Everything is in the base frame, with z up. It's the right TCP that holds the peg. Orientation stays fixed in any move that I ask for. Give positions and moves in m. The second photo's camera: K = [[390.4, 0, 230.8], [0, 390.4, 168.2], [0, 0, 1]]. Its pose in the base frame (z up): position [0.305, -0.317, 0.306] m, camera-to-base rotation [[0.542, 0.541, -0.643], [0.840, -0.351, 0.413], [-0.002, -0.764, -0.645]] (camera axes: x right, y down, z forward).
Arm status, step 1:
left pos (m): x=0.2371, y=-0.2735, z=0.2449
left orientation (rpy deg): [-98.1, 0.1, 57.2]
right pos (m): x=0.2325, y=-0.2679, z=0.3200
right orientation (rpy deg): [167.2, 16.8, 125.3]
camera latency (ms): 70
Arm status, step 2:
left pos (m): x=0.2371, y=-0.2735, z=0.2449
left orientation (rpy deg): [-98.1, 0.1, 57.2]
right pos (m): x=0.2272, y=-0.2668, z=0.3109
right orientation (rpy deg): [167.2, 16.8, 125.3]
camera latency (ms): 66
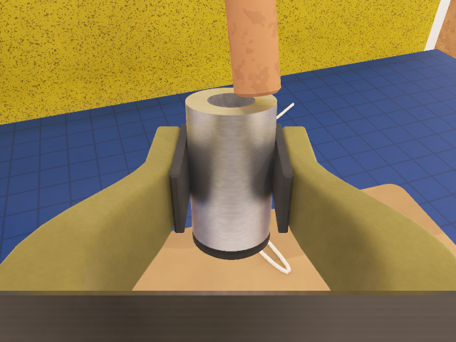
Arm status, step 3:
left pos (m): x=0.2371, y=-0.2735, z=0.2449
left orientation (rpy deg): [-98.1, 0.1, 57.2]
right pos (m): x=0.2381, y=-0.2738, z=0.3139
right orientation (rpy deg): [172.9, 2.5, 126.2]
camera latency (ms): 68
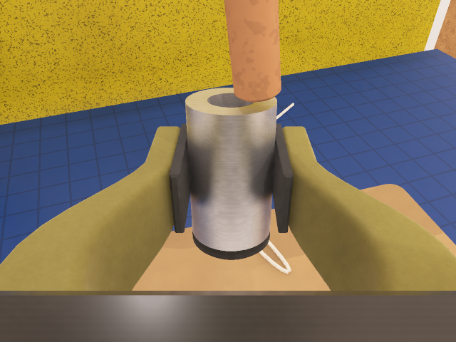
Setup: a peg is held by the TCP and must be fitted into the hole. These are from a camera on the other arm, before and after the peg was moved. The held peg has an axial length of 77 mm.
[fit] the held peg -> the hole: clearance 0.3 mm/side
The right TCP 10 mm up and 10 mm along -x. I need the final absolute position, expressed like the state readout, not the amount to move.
x=0.2281, y=-0.2738, z=0.3239
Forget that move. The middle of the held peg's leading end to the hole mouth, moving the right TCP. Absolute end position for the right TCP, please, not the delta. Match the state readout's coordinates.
x=0.2334, y=-0.2776, z=0.3112
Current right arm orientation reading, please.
[172.9, 2.5, 126.2]
